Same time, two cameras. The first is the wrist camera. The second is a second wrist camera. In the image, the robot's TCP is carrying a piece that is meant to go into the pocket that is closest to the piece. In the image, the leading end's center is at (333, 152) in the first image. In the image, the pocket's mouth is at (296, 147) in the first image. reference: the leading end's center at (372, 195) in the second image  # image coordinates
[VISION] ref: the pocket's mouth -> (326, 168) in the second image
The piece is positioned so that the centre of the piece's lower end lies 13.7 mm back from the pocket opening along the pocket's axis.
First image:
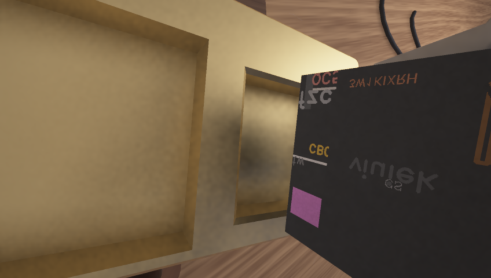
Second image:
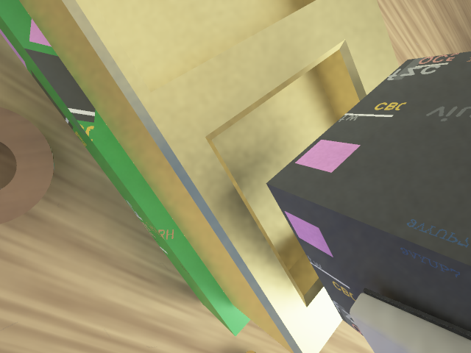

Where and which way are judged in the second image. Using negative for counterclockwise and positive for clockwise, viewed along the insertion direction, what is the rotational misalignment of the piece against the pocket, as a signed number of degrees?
-4°
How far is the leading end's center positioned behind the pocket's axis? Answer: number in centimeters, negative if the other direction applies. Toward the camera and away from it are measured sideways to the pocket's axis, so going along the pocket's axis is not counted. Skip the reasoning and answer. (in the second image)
0.49
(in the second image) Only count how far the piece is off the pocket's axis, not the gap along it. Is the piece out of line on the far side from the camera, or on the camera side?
On the far side from the camera, 4.9 mm.
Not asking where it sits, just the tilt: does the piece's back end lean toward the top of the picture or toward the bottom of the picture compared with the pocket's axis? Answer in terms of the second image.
down
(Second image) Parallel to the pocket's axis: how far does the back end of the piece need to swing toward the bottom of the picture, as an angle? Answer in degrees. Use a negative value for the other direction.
-10
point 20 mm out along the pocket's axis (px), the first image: (334, 151)
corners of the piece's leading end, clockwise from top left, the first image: (300, 75), (368, 96), (354, 200), (284, 231)
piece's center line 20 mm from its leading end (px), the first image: (386, 163)
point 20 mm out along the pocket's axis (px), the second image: (384, 170)
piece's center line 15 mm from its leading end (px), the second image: (425, 211)
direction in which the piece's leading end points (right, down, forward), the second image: [-0.48, -0.18, 0.86]
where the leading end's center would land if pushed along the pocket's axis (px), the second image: (335, 191)
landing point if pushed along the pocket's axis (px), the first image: (309, 150)
